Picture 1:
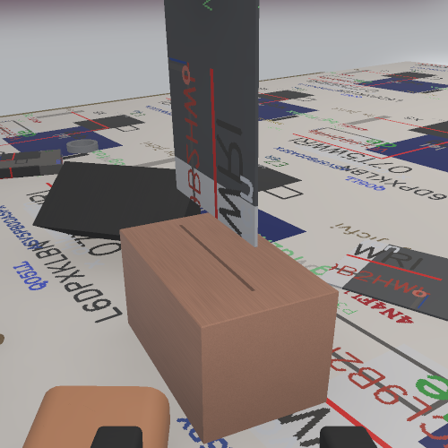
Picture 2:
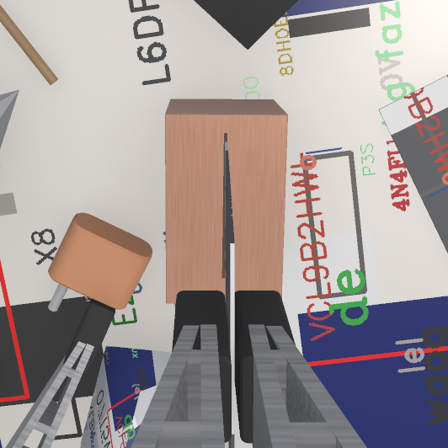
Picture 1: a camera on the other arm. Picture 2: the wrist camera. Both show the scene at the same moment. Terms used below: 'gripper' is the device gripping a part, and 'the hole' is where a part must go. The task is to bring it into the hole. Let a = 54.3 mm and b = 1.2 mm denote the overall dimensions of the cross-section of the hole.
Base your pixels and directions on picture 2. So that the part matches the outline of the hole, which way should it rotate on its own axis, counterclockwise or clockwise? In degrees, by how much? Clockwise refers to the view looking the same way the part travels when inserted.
Clockwise, 1°
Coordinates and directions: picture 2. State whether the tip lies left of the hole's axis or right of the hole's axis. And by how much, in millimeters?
0.0 mm
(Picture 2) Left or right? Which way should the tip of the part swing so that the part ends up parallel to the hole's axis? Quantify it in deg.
Left, 2°
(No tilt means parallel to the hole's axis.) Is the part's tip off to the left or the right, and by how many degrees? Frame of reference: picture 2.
The right, 2°
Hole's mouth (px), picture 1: (212, 253)
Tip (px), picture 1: (212, 214)
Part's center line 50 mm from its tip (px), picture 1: (205, 43)
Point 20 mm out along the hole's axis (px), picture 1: (211, 195)
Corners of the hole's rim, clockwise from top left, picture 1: (179, 226), (183, 225), (253, 288), (249, 289)
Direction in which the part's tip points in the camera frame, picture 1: [0.06, 0.87, 0.48]
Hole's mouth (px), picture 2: (224, 207)
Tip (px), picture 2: (226, 220)
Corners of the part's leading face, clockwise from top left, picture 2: (224, 146), (227, 146), (227, 291), (225, 291)
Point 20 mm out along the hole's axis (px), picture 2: (227, 226)
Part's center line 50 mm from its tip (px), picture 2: (228, 289)
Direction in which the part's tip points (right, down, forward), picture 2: [0.07, -0.19, 0.98]
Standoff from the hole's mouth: 13.8 mm
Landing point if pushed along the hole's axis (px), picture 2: (224, 207)
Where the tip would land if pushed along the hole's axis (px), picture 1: (212, 253)
